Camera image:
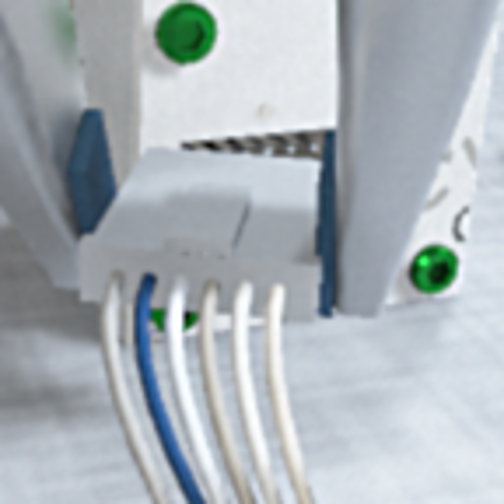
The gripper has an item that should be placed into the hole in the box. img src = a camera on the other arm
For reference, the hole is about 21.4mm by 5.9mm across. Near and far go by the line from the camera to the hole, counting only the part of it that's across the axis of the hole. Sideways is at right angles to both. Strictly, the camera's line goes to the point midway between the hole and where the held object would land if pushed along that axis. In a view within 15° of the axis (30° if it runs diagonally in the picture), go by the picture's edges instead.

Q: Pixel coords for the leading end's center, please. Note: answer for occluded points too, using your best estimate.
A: (240, 176)
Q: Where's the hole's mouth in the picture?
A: (263, 157)
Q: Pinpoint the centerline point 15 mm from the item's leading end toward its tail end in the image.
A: (218, 231)
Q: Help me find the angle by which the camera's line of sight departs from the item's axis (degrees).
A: 23
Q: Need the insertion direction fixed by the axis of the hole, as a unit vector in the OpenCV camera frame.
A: [-0.38, -0.45, 0.81]
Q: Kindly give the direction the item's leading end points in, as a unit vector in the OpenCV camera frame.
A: [0.17, -0.47, 0.87]
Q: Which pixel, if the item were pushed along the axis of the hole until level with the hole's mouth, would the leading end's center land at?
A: (210, 150)
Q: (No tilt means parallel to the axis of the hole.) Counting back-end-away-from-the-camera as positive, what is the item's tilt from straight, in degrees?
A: -25 degrees
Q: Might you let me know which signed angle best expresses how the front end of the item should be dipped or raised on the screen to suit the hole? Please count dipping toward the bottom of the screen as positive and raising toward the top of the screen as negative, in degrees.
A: +22°
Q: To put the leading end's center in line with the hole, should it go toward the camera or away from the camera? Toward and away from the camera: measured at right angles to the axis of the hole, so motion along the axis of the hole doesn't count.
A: away
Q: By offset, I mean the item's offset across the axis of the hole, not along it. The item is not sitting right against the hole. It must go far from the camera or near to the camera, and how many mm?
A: Far from the camera, by 6.1 mm.
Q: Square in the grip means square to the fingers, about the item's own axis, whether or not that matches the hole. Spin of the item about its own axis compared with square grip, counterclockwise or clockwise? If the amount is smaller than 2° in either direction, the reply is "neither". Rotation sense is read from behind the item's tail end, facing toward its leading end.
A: neither
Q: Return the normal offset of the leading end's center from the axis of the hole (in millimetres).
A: 7.0
